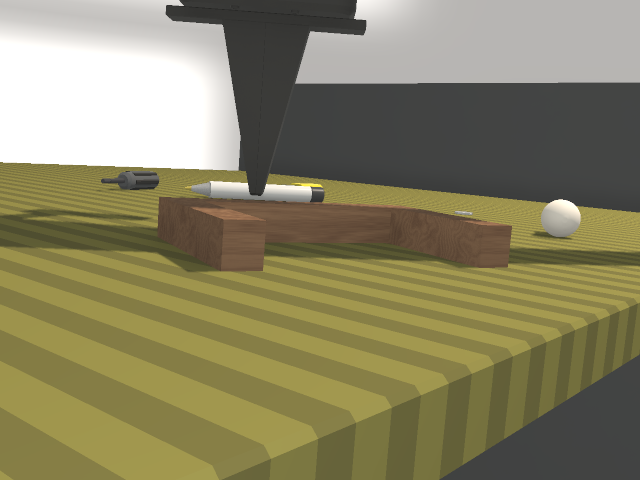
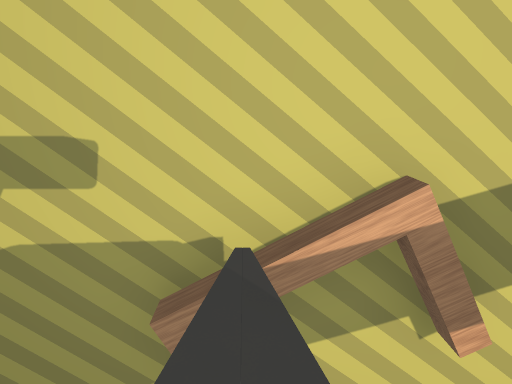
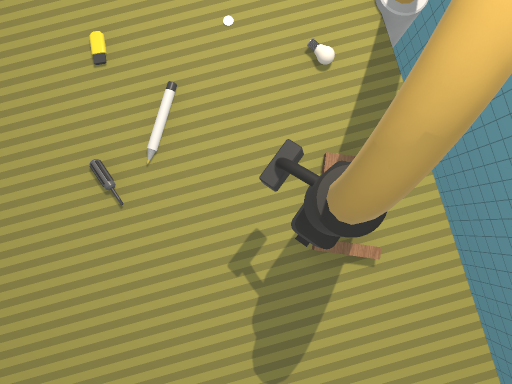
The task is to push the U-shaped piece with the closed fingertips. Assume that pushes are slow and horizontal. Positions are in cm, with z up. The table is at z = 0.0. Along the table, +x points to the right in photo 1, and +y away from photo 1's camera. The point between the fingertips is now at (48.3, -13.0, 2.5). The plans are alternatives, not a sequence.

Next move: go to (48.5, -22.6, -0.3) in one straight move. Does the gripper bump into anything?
Yes.

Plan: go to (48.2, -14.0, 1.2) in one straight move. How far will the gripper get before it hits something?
About 0.4 cm

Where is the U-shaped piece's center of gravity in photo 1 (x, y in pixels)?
(316, 227)

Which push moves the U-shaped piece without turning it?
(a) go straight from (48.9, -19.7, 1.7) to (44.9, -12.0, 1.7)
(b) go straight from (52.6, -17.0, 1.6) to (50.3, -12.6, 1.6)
(b)

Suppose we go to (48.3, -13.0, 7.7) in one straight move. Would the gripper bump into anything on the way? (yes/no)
no

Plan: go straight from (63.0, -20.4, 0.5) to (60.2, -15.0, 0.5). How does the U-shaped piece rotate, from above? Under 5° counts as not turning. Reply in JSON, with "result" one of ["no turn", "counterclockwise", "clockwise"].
{"result": "counterclockwise"}

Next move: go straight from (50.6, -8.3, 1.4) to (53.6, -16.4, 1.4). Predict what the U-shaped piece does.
It slides, and turns clockwise by about 20° (seen from above).

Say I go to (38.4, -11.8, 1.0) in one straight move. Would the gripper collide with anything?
No

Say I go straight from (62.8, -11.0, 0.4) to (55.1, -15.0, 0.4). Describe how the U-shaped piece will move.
It slides along with almost no turn.

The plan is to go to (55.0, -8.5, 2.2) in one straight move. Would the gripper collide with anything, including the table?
No.

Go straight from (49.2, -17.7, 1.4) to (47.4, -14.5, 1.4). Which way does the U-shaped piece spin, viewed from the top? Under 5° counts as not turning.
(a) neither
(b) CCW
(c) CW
c

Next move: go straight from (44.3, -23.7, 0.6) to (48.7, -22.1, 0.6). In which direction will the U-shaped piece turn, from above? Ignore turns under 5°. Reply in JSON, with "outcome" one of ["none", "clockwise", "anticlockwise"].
{"outcome": "anticlockwise"}

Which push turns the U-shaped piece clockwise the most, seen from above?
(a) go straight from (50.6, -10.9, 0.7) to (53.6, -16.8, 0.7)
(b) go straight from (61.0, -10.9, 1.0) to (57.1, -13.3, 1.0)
(a)

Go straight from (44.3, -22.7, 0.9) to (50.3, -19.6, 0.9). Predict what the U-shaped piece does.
It slides, and turns counterclockwise by about 5° (seen from above).
